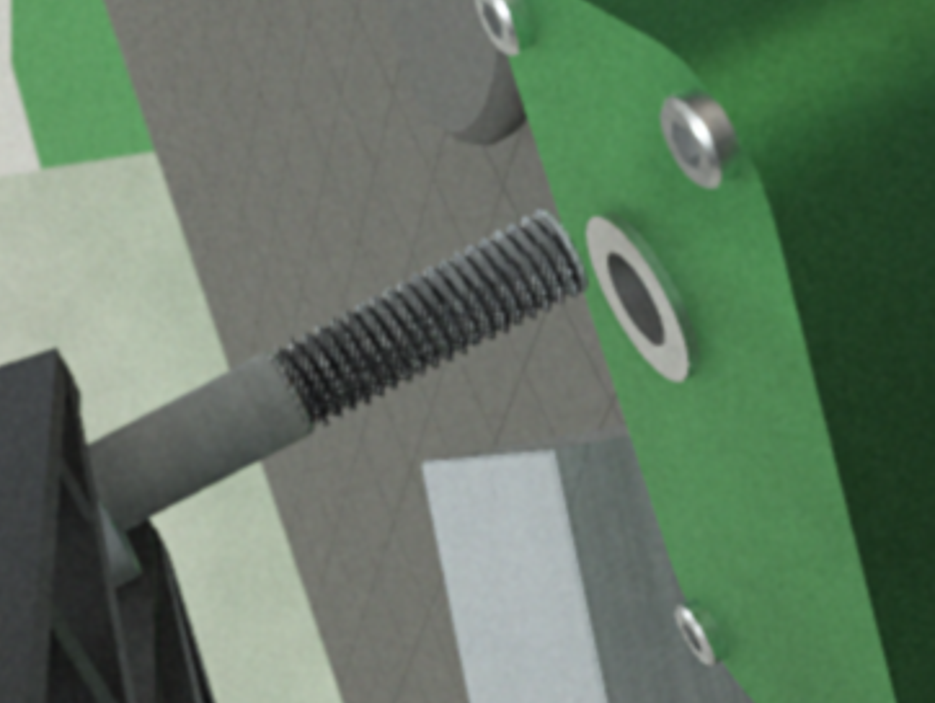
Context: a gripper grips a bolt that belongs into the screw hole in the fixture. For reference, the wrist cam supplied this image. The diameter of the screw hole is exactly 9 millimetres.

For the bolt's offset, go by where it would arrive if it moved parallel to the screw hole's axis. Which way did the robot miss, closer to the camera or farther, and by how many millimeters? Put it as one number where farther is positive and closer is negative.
-5.4 mm
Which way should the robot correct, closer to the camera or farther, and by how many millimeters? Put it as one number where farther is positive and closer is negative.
+5.4 mm
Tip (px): [564, 249]
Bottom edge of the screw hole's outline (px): [661, 346]
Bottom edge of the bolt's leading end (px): [587, 290]
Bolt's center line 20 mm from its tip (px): [349, 361]
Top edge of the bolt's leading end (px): [541, 209]
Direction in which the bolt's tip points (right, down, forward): [0.89, -0.46, 0.00]
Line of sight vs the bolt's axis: 76°
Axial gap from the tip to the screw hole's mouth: 4.8 mm
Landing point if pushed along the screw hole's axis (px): [616, 224]
